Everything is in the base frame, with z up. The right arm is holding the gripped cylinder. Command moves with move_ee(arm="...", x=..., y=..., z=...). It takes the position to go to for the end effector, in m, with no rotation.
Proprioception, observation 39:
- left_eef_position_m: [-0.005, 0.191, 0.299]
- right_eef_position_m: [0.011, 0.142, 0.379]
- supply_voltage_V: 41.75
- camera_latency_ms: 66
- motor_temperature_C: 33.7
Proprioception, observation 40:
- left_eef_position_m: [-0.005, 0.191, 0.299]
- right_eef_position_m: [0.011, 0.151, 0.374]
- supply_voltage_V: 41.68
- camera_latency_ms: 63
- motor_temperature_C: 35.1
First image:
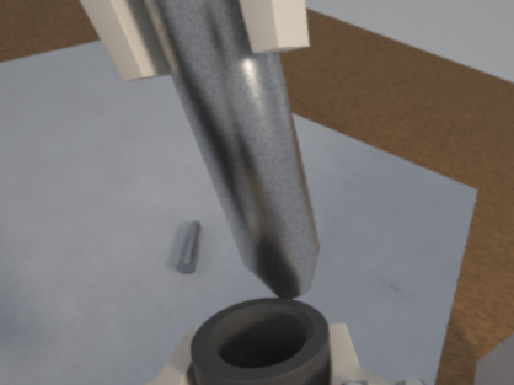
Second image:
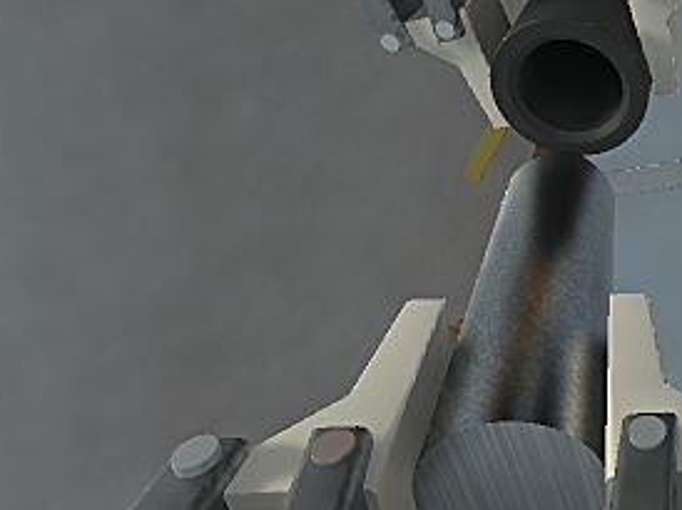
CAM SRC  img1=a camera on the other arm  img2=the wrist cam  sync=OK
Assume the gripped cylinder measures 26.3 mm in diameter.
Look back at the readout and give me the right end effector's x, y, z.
[0.011, 0.151, 0.374]
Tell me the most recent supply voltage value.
41.68 V
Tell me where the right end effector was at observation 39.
[0.011, 0.142, 0.379]
